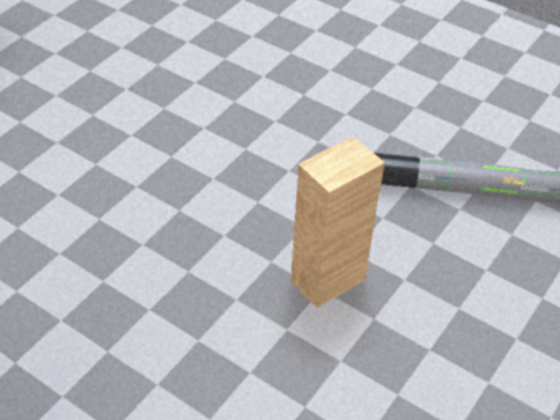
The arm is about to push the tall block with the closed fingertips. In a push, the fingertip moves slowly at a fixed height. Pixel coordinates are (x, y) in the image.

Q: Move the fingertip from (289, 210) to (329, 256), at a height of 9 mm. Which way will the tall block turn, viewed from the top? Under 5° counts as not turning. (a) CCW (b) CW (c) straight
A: b
